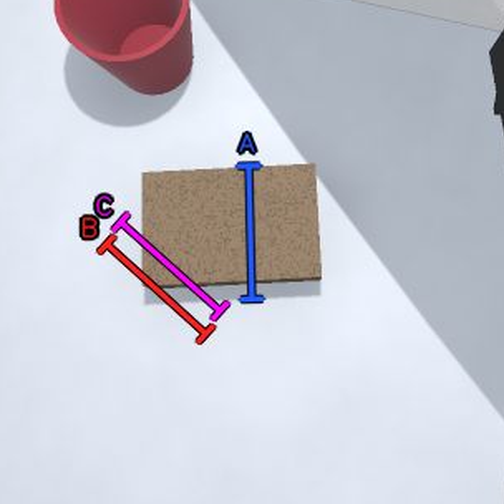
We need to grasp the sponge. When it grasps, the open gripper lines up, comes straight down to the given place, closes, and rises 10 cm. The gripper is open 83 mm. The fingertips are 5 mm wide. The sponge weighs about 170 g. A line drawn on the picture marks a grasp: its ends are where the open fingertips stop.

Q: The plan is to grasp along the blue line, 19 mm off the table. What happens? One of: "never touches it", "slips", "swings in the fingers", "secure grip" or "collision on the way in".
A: secure grip
